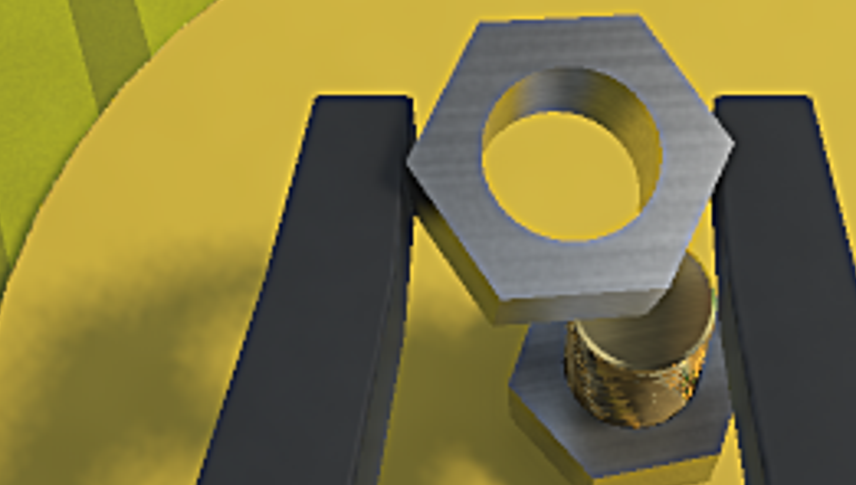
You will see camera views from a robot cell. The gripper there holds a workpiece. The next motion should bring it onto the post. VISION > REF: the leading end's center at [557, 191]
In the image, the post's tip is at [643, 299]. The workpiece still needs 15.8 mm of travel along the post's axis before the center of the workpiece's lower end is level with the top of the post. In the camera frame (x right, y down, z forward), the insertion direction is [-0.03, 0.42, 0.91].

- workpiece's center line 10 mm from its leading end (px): [567, 163]
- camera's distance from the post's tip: 16.8 cm
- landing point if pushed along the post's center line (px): [555, 251]
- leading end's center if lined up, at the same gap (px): [653, 243]
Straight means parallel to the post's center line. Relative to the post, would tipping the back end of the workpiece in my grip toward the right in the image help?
No
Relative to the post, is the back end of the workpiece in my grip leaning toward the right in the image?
Yes
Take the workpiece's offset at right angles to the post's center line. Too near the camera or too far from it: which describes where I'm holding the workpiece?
Too far from it.
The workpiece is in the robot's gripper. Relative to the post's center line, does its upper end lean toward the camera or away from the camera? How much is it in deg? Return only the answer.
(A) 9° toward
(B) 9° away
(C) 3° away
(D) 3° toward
A
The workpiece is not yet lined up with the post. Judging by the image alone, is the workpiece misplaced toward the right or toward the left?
Toward the left
